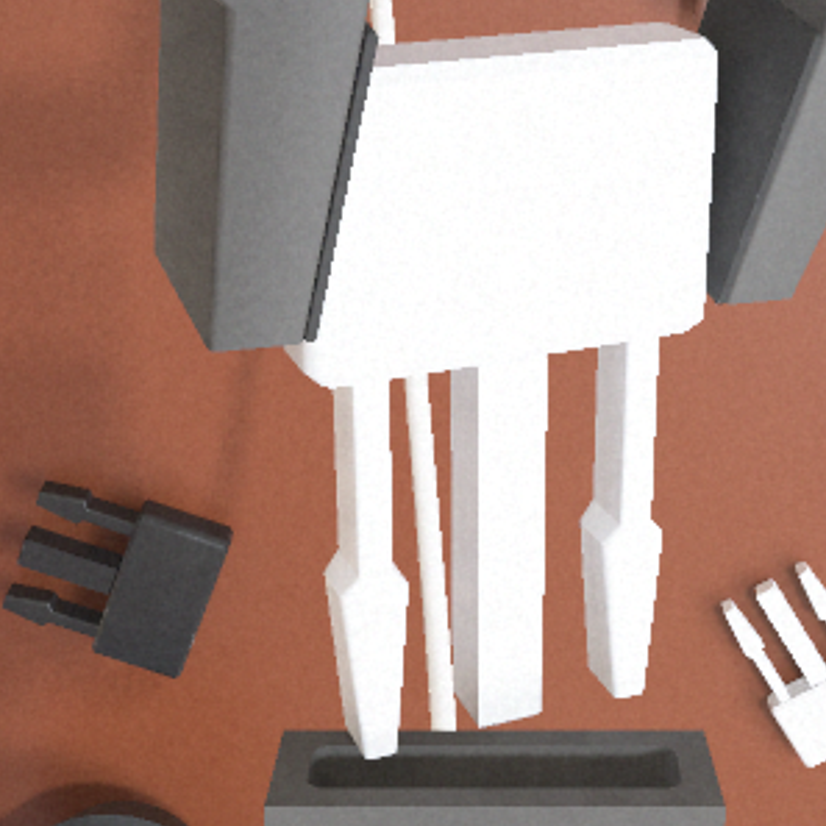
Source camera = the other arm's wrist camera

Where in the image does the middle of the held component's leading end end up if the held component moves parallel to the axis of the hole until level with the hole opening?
(496, 720)

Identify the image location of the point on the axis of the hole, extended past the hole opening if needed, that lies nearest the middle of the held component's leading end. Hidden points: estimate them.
(494, 751)

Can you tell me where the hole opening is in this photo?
(494, 766)

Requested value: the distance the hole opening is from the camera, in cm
12.0 cm

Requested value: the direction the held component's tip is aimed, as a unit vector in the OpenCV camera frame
[0.00, 0.92, 0.38]

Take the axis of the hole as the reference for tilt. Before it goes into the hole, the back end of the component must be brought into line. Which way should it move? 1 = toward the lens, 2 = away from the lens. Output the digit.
2

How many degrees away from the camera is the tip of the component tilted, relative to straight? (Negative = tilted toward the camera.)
9°

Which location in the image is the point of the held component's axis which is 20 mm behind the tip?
(497, 465)

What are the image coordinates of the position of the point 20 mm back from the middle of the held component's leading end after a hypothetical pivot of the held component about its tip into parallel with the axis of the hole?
(497, 449)

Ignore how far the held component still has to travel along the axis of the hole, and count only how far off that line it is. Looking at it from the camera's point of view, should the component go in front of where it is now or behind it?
front

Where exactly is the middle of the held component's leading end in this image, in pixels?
(496, 706)

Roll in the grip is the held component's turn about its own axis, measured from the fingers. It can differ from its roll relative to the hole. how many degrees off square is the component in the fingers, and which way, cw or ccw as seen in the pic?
6° cw

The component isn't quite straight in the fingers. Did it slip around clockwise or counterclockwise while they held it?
It slipped around clockwise, 6 degrees.

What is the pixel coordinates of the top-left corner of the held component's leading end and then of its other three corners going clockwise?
(343, 721), (614, 658), (645, 692), (365, 760)

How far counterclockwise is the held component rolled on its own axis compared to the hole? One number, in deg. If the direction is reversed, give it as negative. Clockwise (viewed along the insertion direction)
23

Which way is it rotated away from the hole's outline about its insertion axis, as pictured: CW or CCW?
CCW
